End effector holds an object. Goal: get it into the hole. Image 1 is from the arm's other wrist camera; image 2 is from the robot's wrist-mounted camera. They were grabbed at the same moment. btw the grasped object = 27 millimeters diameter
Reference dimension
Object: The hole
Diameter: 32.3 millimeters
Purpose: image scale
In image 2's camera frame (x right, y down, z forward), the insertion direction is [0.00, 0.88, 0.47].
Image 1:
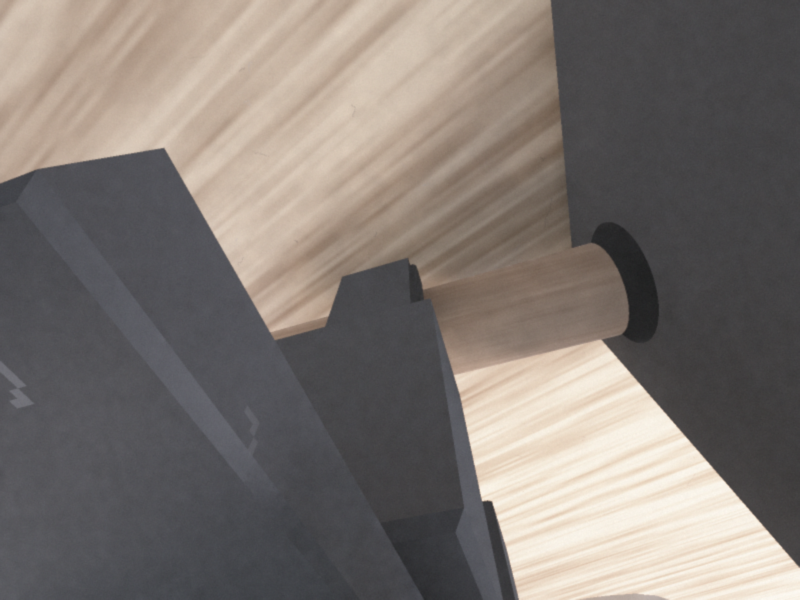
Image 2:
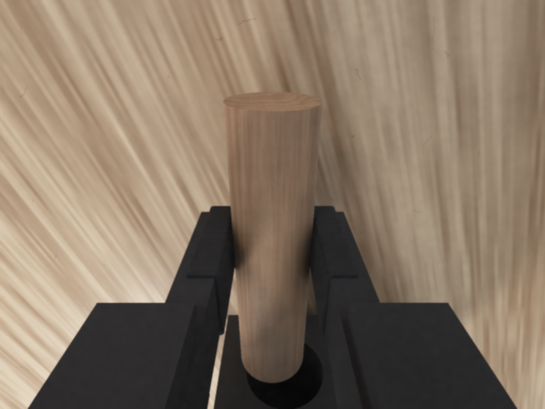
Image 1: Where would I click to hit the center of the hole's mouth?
(619, 282)
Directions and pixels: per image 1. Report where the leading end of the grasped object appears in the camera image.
(601, 289)
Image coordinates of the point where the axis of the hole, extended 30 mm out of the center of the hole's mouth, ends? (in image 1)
(504, 312)
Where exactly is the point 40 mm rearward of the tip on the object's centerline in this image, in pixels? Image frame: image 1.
(463, 325)
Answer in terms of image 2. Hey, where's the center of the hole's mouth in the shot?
(284, 369)
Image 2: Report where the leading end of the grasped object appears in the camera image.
(272, 352)
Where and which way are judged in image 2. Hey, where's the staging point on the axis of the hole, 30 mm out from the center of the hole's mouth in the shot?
(286, 319)
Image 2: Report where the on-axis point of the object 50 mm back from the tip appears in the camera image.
(272, 263)
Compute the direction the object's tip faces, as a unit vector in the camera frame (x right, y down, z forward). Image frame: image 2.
[0.00, 0.87, 0.49]
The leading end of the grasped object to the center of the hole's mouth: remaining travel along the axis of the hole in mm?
1.4 mm
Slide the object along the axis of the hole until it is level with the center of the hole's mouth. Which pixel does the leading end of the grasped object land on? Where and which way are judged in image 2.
(272, 354)
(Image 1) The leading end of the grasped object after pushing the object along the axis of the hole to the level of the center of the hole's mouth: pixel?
(606, 287)
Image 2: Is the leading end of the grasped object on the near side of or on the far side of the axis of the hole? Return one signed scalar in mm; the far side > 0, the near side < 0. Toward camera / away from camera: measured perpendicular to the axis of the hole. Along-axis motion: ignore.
6.8
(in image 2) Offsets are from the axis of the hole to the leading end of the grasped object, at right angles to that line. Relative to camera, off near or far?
Far
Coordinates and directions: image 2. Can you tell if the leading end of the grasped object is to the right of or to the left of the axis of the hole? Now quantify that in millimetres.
left, 5.4 mm
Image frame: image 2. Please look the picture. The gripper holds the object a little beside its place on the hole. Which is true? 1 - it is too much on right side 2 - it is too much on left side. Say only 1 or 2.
2
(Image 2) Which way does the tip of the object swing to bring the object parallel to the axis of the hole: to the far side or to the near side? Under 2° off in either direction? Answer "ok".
ok
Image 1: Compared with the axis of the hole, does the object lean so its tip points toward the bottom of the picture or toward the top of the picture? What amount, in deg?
up, 0.3°
